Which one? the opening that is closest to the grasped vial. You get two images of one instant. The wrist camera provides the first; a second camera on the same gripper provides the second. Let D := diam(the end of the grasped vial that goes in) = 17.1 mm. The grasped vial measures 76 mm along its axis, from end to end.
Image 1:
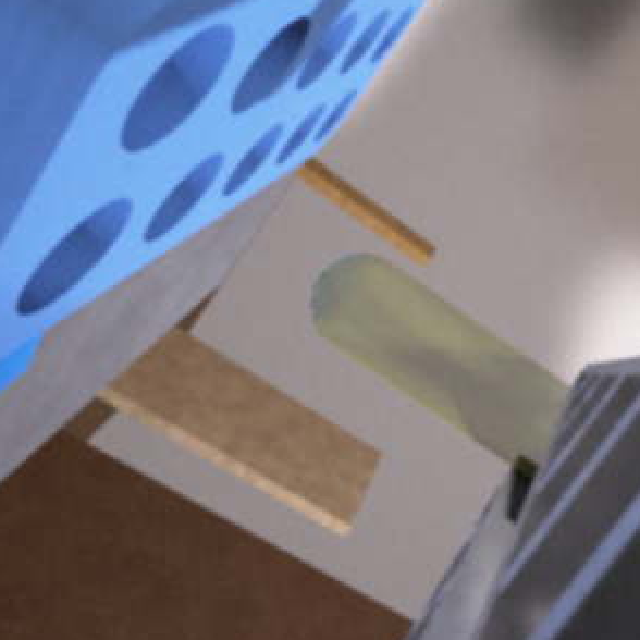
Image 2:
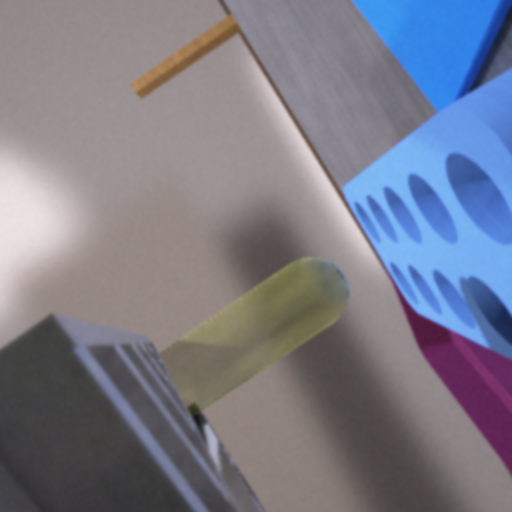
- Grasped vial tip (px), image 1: [321, 275]
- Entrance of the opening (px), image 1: [185, 197]
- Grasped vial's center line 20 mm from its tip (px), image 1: [418, 341]
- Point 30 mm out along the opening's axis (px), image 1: [340, 301]
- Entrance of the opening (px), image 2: [431, 208]
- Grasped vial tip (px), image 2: [340, 273]
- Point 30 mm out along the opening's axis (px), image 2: [313, 272]
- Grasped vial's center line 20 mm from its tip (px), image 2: [270, 320]
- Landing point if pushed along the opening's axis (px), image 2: [440, 219]
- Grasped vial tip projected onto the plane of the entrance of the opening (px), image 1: [190, 185]
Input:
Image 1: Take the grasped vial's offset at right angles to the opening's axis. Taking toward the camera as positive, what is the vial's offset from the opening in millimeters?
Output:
3 mm
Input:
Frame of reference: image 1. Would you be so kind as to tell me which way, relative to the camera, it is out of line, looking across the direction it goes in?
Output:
Toward the camera
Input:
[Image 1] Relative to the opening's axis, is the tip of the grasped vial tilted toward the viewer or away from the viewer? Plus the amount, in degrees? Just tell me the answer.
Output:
Away, 10°
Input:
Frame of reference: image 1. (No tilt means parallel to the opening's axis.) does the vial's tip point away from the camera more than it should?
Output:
yes
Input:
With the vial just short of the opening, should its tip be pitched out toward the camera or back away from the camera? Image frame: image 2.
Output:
Out toward the camera
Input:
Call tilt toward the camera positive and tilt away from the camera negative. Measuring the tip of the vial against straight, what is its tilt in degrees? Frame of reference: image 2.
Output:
-8°
